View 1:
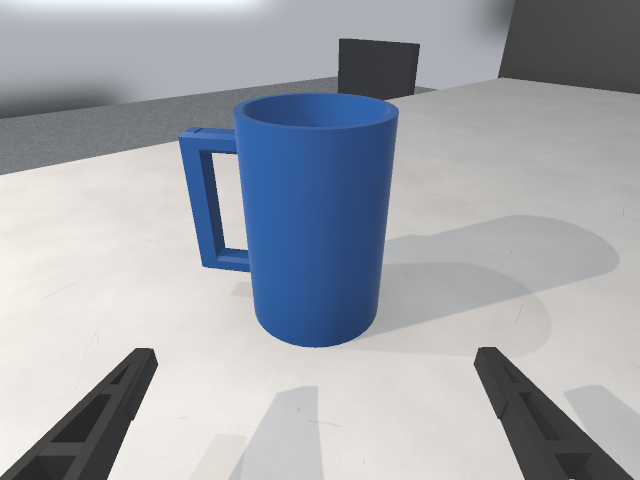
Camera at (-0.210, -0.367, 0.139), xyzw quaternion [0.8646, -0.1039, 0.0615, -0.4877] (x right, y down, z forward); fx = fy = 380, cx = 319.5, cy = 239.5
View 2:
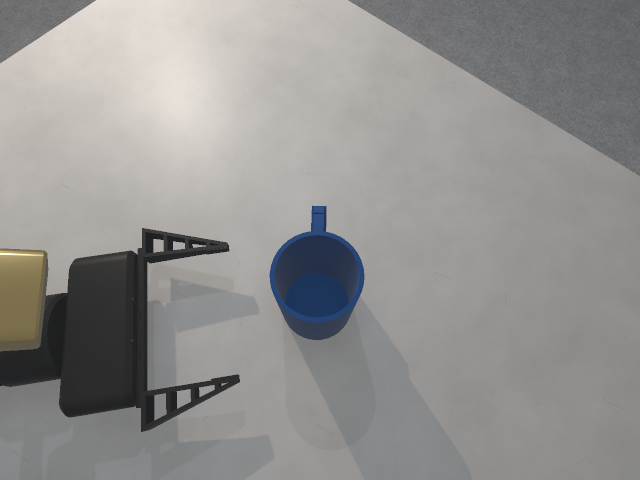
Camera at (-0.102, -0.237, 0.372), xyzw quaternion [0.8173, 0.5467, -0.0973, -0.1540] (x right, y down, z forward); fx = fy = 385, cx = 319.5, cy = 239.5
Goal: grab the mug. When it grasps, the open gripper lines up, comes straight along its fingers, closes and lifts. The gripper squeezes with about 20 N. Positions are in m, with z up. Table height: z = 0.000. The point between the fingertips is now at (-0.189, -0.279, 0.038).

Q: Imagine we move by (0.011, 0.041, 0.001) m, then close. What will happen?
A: A finger catches its edge, and pushes it aside.

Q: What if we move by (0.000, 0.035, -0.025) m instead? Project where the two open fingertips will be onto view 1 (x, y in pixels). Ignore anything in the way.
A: (177, 335) and (419, 335)

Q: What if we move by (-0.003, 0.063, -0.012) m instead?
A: (171, 276) and (391, 276)

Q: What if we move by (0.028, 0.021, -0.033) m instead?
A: (244, 360) and (487, 359)

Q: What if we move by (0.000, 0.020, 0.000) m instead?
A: (162, 316) and (445, 316)

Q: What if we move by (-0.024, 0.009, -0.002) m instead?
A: (88, 352) and (400, 351)

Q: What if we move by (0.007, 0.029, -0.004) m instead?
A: (185, 307) and (448, 306)
